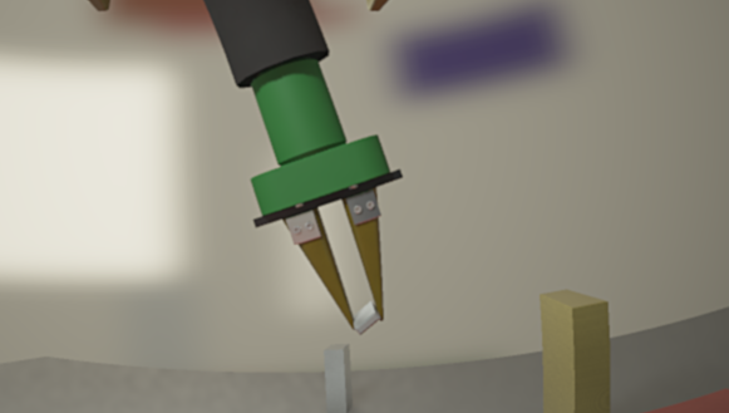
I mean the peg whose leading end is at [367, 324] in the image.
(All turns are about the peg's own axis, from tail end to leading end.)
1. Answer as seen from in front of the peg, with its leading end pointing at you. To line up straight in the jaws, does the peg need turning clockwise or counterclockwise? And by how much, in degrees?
23° clockwise
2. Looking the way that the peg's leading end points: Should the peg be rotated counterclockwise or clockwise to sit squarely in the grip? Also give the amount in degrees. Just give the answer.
23° counterclockwise
